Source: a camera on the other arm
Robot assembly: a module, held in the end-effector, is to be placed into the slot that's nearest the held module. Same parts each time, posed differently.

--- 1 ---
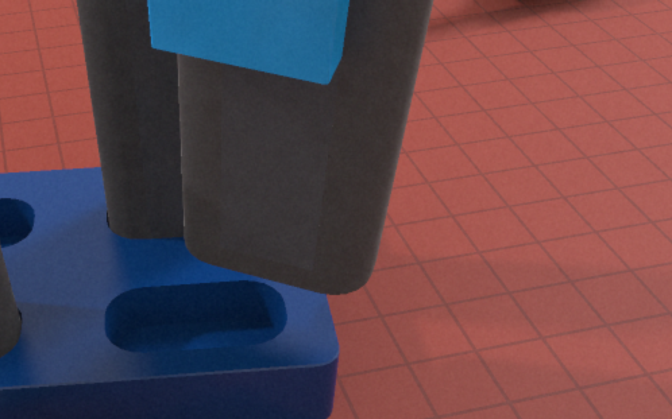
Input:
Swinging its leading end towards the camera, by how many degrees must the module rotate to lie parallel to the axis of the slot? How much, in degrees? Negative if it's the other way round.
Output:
6
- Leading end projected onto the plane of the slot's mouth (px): [277, 314]

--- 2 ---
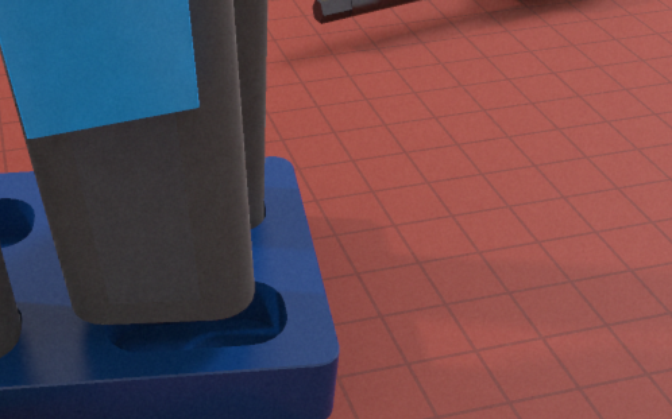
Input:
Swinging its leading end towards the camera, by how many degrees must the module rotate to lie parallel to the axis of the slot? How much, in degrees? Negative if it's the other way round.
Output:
-2
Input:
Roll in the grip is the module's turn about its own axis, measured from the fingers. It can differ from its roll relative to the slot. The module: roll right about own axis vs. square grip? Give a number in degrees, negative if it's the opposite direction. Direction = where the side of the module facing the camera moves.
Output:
-15
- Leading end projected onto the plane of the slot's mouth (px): [165, 315]

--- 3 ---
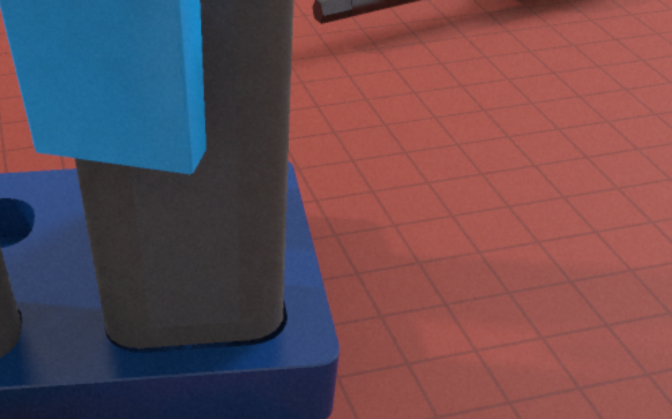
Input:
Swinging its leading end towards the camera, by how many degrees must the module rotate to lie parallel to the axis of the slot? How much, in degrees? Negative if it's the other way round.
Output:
0
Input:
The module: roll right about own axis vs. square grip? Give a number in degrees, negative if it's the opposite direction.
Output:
21
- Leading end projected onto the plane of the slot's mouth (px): [193, 314]

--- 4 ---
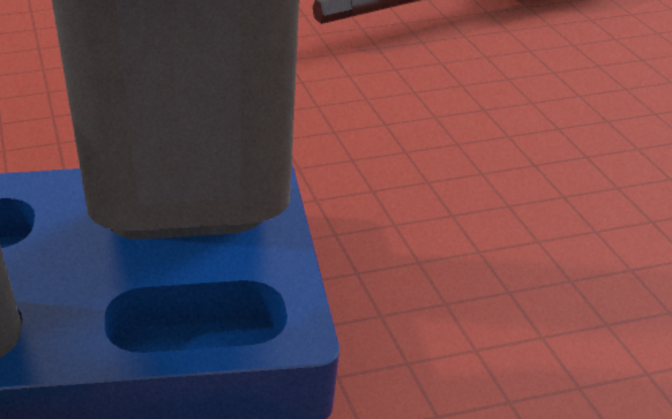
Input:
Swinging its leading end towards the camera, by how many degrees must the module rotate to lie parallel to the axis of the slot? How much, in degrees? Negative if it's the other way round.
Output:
0
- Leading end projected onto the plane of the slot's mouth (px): [195, 315]

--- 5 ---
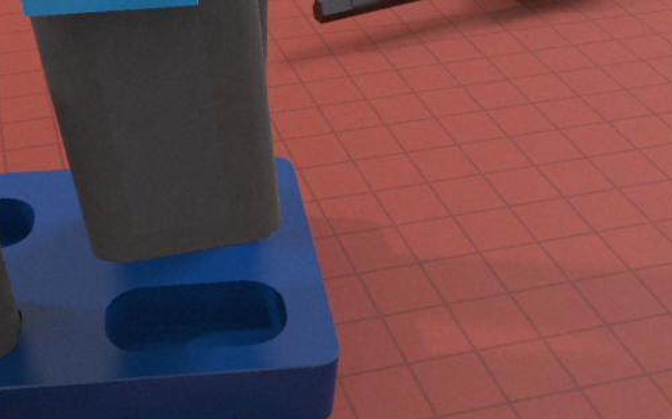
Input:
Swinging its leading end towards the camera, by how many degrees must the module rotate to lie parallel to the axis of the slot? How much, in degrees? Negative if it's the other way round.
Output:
-10
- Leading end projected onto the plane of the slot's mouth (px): [190, 305]

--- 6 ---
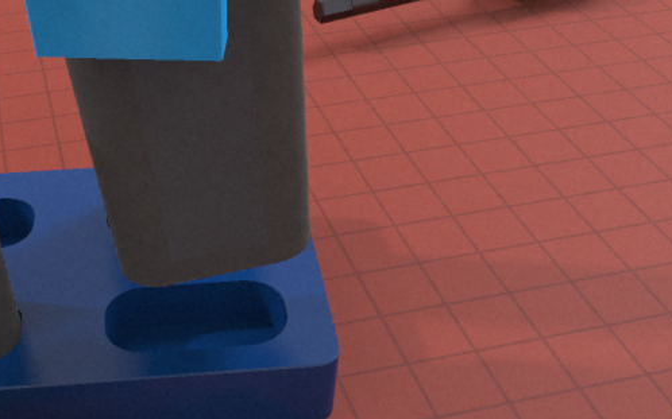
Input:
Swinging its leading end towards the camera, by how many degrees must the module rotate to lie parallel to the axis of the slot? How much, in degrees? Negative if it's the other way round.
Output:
1
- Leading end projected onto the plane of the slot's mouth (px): [216, 313]

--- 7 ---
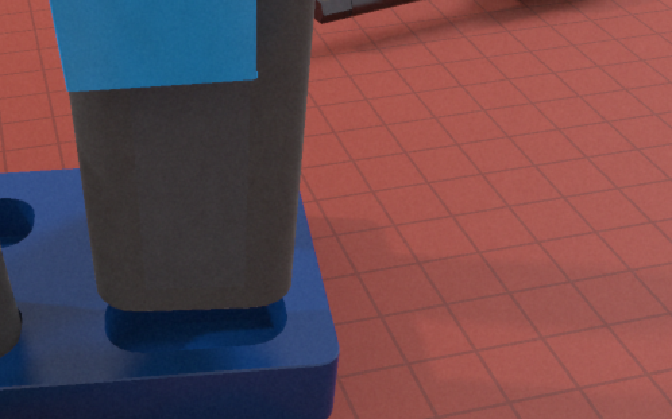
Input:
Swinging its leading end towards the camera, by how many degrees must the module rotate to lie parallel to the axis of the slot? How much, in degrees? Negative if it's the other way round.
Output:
1
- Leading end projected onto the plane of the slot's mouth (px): [197, 333]

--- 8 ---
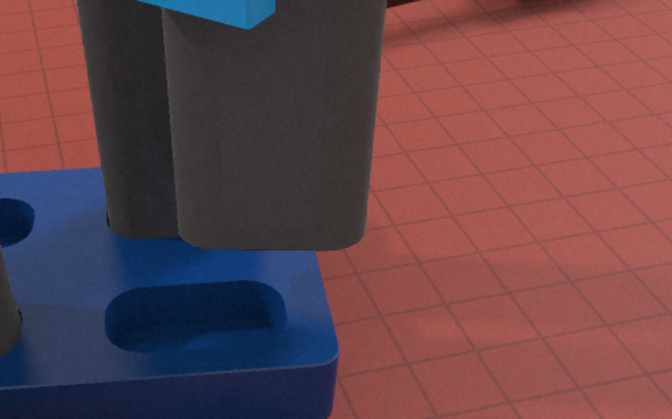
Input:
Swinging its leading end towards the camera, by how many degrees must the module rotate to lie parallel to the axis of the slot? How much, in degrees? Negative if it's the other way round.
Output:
-6
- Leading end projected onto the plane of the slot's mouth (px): [269, 290]
